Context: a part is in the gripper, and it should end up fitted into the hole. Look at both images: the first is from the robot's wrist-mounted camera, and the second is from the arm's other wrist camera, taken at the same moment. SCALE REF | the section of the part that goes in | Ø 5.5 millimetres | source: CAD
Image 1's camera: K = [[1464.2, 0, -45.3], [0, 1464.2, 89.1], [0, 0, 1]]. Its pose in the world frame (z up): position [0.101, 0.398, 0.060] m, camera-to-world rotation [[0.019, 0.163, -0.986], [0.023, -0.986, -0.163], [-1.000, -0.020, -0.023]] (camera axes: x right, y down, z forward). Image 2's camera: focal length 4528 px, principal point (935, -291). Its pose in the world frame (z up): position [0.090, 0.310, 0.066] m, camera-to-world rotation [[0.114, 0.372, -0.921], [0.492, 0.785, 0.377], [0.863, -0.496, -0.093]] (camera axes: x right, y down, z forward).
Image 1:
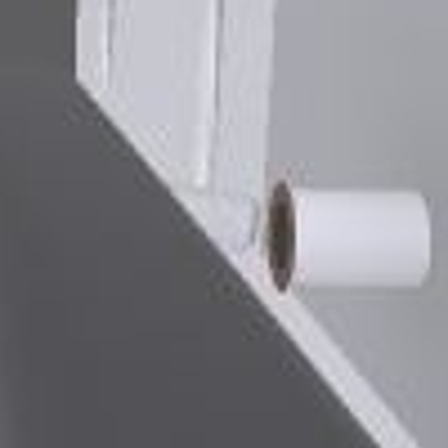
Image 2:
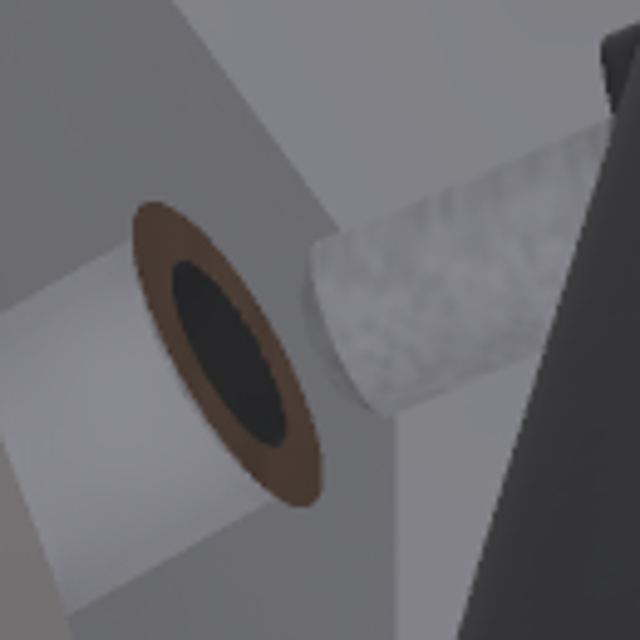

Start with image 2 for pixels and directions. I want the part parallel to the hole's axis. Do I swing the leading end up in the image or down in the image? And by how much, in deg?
Down, 6°
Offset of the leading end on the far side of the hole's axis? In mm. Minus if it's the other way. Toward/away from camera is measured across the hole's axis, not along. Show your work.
Image 2: leading end at (328, 339), hole at (228, 354)
Image 1: leading end at (252, 222), hole at (281, 236)
Let g be the gap along the axis, d the offset away from image 2's camera, and s the offset downward in image 2
s ≈ 1.1 mm
In image 2 it looks 2.7 mm out along the axis: 0.96 g + 0.29 d = 2.7
In image 1 it looks -1.2 mm across the axis (down is positive): -0.64 d - 0.77 s = -1.2
Solving: g = 2.6 mm, d = 0.6 mm
Final answer: +0.6
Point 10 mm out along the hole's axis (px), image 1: (170, 234)
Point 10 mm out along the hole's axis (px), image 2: (523, 186)
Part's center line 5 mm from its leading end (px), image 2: (484, 273)
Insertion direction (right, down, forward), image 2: [-0.86, 0.50, 0.09]
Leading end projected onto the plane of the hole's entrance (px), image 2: (251, 383)
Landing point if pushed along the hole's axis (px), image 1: (281, 223)
